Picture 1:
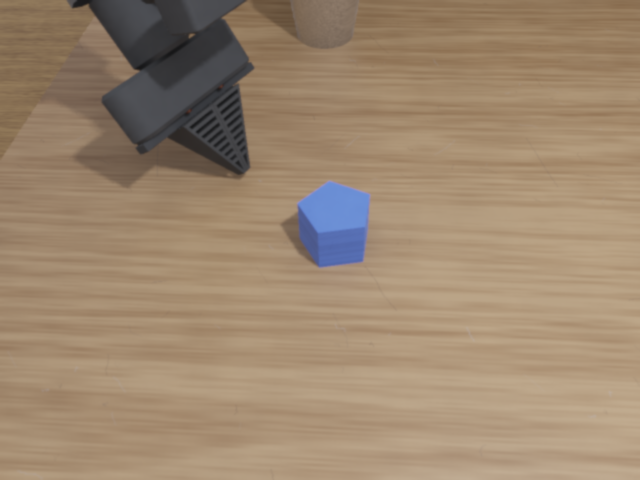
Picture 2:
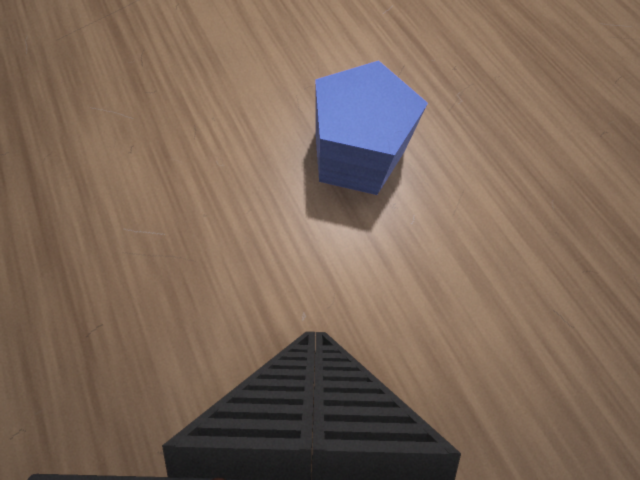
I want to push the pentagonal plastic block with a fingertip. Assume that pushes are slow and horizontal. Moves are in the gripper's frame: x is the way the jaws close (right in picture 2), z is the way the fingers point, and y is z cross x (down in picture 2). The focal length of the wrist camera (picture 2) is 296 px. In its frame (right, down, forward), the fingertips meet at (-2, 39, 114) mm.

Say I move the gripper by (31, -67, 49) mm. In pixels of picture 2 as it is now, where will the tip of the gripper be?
(385, 157)

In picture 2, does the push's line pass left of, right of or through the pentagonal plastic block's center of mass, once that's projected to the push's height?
Right of it

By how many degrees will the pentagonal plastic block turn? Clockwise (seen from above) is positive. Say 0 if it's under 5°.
-29

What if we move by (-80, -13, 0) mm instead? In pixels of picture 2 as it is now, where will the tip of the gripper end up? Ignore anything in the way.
(101, 304)
